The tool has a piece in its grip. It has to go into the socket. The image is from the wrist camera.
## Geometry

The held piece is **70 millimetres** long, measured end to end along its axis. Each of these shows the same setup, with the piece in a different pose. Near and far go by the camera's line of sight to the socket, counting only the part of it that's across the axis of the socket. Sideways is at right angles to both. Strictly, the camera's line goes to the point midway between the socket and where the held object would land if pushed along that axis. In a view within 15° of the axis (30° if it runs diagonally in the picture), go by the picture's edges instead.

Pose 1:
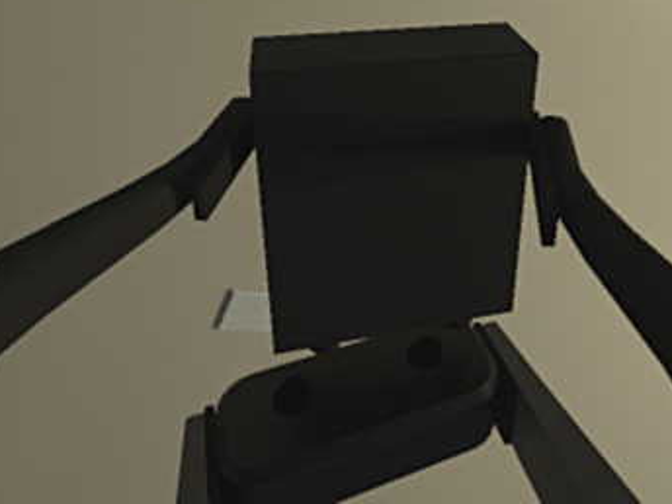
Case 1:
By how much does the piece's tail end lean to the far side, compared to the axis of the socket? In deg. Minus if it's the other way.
0
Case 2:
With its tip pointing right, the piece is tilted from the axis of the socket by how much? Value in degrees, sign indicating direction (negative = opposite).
0
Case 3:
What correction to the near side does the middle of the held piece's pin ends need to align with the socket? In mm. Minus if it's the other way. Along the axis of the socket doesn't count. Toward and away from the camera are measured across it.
5
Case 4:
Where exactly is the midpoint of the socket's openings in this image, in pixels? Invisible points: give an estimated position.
[361, 372]
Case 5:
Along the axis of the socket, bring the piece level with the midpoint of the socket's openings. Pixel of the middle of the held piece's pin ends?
[391, 351]

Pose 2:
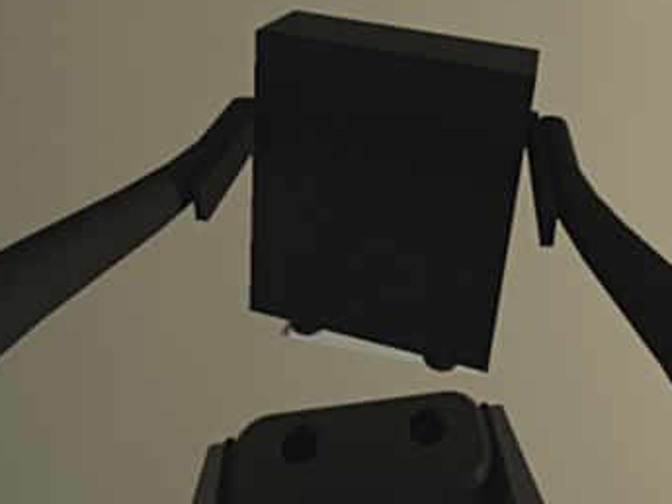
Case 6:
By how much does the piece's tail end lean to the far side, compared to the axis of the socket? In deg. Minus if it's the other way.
4
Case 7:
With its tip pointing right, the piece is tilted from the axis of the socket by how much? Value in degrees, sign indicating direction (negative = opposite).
-5
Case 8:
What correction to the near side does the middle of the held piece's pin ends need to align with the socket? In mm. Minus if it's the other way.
-1
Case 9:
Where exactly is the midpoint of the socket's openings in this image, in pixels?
[363, 434]
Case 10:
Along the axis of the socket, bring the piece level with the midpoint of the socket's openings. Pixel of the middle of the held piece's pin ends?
[374, 438]

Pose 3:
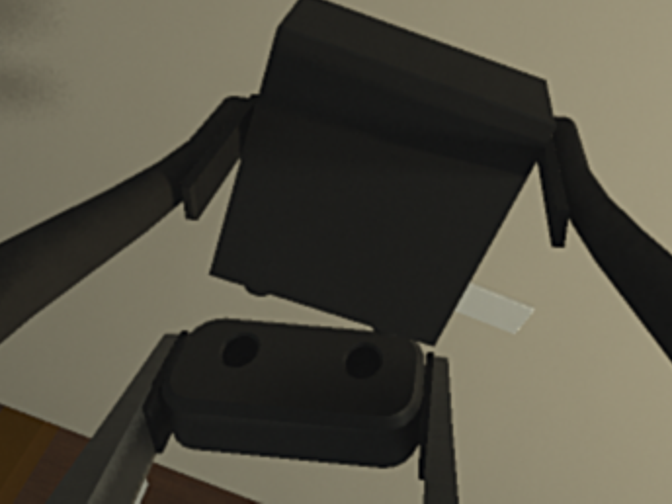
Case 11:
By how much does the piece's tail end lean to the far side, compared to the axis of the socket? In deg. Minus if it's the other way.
-6
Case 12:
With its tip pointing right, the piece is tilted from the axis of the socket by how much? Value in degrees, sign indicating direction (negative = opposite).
-18
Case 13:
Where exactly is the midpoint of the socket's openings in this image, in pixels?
[301, 354]
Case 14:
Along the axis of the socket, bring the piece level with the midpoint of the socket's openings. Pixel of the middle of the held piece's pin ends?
[326, 351]

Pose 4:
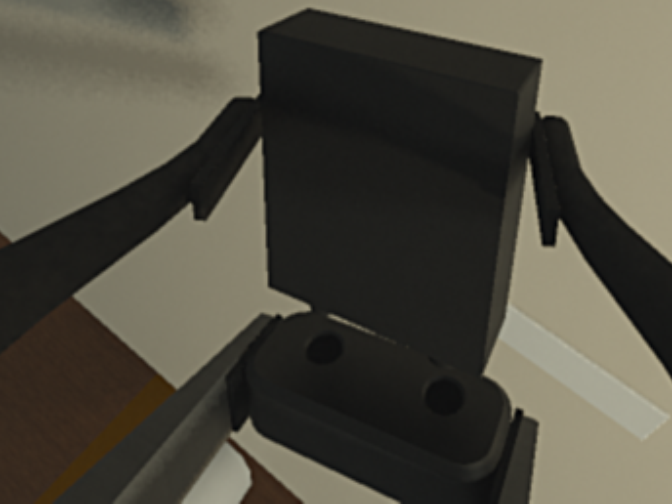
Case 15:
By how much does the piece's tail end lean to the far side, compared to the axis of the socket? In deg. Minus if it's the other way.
-1
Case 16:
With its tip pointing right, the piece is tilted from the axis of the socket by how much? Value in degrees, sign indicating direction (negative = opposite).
-2
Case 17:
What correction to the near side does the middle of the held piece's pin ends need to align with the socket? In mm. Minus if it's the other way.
2
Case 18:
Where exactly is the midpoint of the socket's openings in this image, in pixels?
[381, 369]
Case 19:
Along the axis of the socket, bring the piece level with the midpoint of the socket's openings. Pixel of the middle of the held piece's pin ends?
[383, 361]

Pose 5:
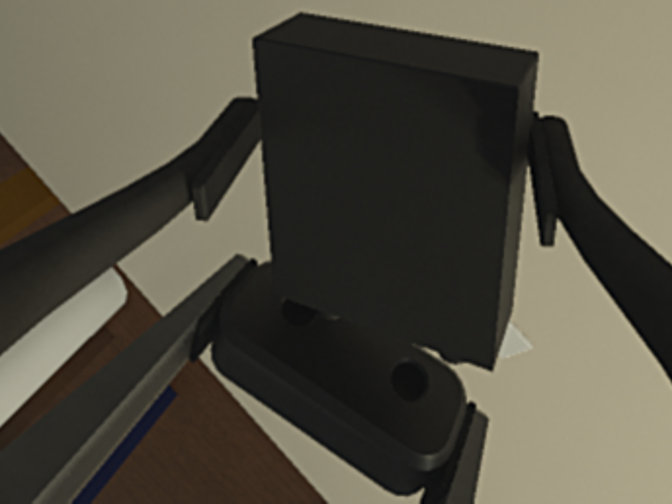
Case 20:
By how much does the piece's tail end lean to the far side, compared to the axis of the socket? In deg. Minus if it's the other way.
4
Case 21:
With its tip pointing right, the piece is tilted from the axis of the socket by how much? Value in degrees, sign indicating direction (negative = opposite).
21
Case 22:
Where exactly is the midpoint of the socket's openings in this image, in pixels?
[353, 342]
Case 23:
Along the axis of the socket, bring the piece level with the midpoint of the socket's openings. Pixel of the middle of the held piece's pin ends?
[378, 351]

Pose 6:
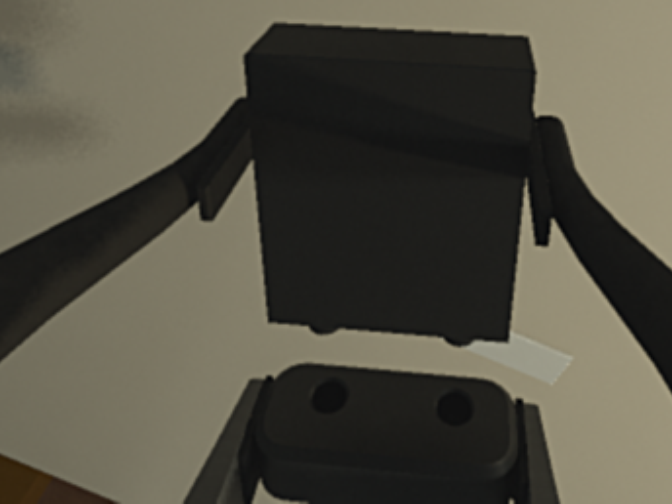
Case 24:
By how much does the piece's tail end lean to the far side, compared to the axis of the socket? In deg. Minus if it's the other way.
0
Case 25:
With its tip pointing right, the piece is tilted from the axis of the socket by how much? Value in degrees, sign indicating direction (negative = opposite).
0
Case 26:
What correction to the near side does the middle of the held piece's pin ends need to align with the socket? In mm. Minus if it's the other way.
0
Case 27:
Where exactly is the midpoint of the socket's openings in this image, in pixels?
[391, 400]
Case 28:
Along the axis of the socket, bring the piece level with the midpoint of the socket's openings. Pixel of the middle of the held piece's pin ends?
[391, 400]

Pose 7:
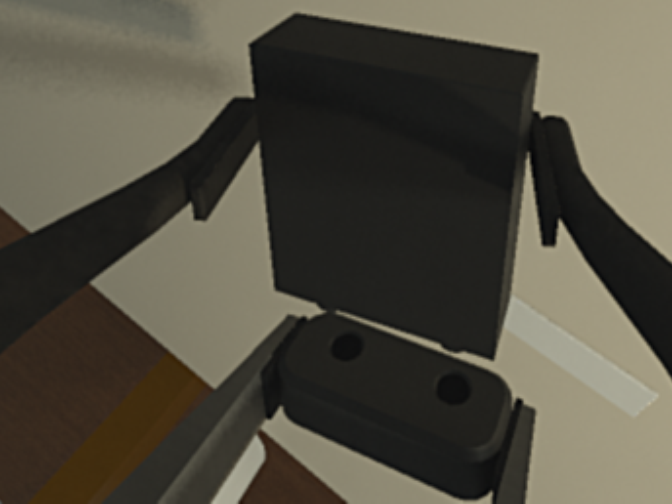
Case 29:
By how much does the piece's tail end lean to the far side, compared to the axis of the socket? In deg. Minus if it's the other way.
-2
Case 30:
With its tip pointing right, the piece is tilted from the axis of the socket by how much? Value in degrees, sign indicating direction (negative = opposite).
0
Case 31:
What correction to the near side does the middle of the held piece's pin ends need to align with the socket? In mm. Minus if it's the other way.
-8
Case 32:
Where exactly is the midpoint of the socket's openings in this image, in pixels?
[398, 365]
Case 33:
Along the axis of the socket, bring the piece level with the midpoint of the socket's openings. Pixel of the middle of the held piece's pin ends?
[391, 393]

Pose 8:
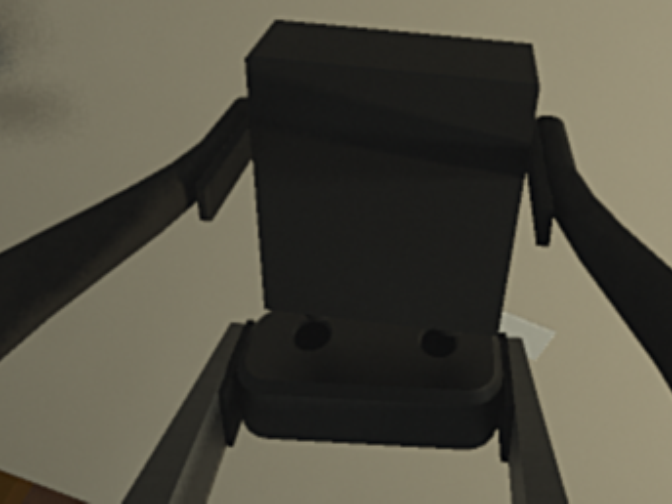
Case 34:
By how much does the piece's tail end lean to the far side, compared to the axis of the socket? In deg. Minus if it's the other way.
-5
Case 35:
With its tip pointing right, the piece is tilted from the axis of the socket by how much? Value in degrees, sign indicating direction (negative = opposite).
-2
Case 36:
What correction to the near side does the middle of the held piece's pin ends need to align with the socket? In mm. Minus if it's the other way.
-1
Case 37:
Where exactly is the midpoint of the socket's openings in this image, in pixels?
[375, 336]
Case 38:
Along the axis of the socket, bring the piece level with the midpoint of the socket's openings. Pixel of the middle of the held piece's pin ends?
[384, 340]
